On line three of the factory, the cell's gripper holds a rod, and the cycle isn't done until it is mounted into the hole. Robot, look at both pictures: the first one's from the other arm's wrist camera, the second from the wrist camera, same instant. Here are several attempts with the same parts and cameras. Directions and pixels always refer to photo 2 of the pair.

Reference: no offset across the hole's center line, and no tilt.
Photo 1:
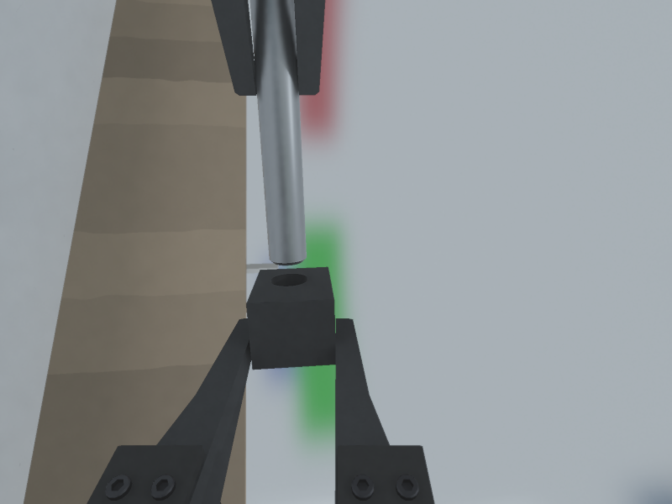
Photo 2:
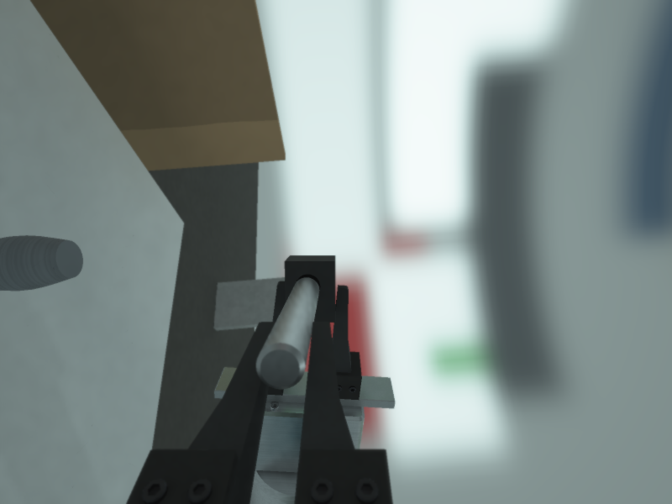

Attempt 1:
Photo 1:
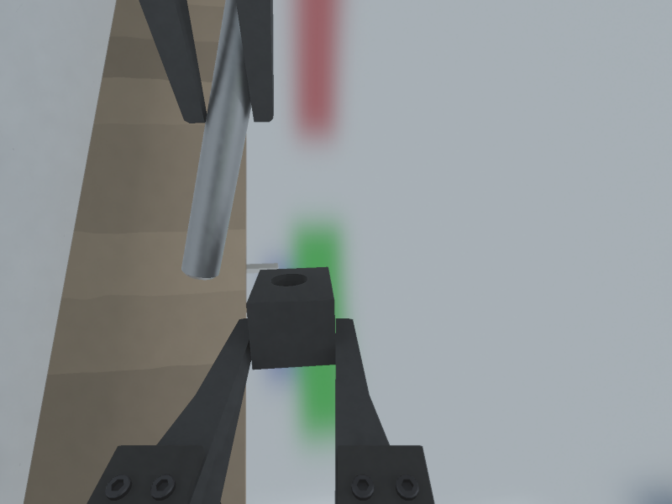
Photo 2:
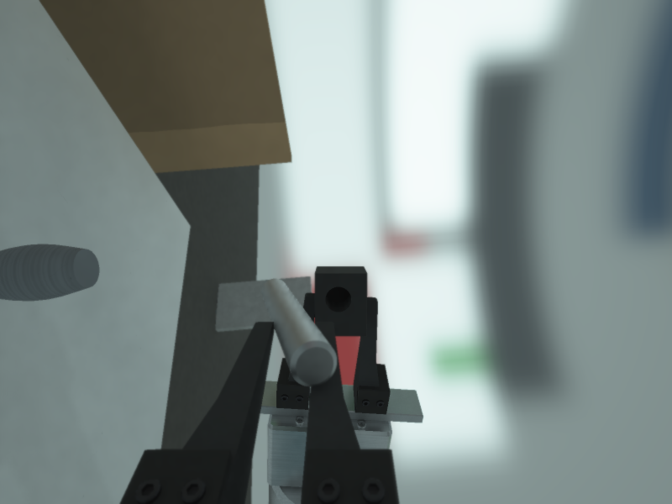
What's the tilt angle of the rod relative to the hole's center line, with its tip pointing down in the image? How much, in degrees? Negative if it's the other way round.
0

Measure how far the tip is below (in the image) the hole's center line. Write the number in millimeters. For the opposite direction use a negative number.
-4.7

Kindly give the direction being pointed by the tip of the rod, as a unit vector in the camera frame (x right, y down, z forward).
[-0.28, -0.13, 0.95]
